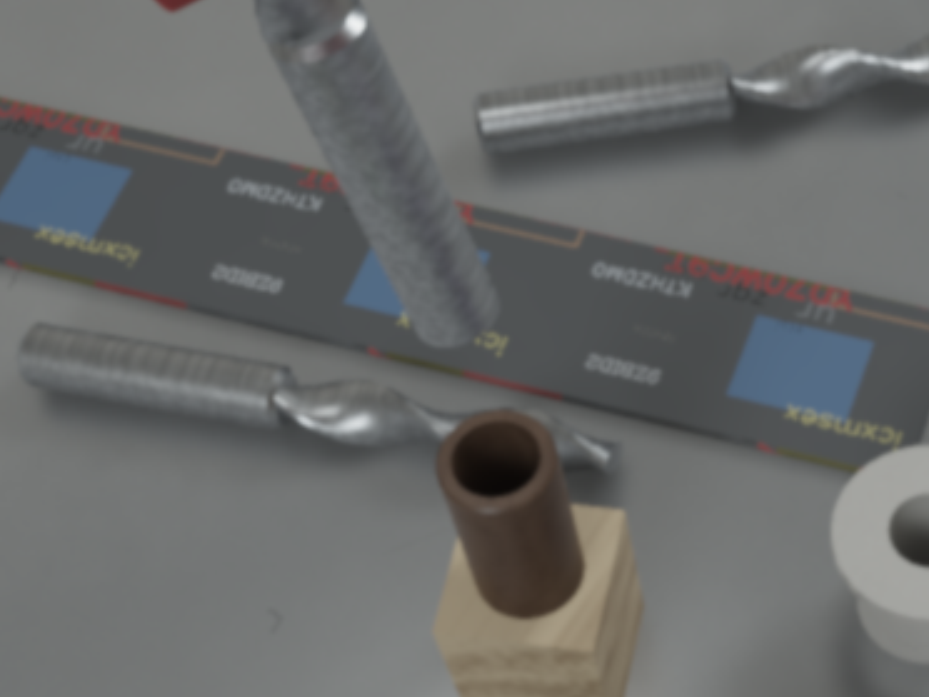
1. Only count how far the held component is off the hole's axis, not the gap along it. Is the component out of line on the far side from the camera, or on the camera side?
On the far side from the camera, 7 mm.

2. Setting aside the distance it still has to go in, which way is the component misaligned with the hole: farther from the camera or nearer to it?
Farther

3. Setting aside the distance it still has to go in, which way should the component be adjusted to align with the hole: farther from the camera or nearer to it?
Nearer

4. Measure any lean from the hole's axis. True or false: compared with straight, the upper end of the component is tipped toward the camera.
False

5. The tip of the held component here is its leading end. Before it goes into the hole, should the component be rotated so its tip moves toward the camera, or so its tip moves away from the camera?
It should be rotated so its tip moves away from the camera.

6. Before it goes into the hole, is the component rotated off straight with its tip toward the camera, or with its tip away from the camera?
It's rotated with its tip toward the camera.

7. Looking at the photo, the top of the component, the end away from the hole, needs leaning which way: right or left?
right
